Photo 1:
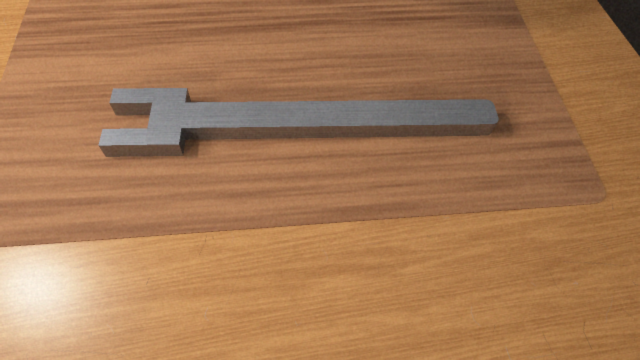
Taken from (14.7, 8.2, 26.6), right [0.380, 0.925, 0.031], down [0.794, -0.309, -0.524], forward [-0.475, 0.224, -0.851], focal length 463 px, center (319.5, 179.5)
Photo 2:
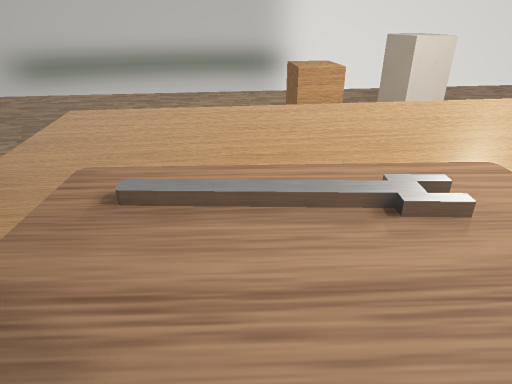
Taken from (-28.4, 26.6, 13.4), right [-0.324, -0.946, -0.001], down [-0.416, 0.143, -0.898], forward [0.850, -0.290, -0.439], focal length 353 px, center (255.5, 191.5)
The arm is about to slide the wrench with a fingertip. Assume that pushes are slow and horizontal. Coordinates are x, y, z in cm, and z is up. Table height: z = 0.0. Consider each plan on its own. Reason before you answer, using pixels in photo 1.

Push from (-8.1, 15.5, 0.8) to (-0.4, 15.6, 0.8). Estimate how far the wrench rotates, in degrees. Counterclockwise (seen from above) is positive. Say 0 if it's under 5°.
Center of mass: (287, 119)
Path: (284, 88) to (326, 168)
Looking along the push, its line passes 0.9 cm left of the center of mass.
Pushing on the left turns it clockwise.
Answer: -21

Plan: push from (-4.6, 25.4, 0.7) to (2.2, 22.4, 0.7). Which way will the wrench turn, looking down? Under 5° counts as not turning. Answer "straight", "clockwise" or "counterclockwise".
Center of mass: (287, 119)
Path: (423, 87) to (433, 169)
Looking along the push, its line passes 10.1 cm left of the center of mass.
Pushing on the left turns it clockwise.
Answer: clockwise

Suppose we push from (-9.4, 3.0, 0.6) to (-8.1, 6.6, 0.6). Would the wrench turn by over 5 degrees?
Center of mass: (287, 119)
Path: (109, 124) to (164, 123)
Looking along the push, its line passes 0.2 cm right of the center of mass.
That leaves almost no lever to turn it.
Answer: No
